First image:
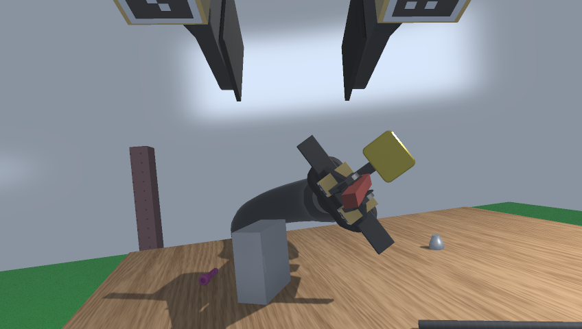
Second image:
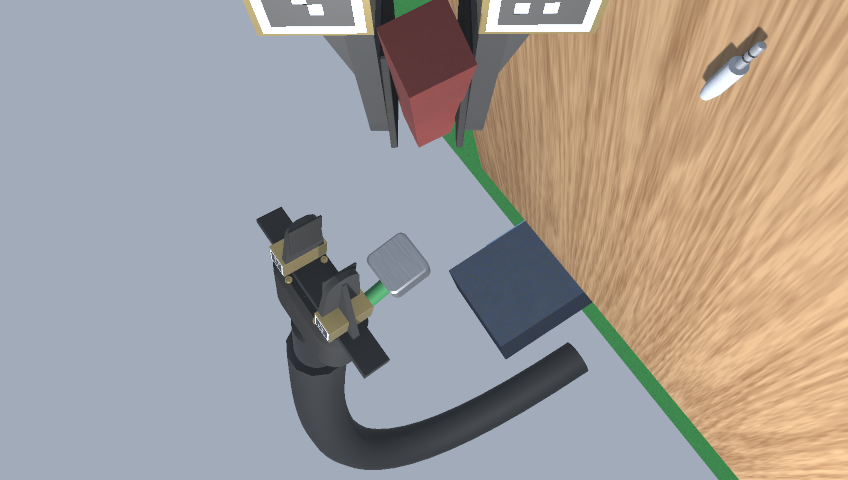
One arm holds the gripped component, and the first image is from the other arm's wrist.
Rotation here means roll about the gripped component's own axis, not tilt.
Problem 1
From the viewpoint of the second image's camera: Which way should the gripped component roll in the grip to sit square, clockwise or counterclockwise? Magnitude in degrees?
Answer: Clockwise, 25.4°

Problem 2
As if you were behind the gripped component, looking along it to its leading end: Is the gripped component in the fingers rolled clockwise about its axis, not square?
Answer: No
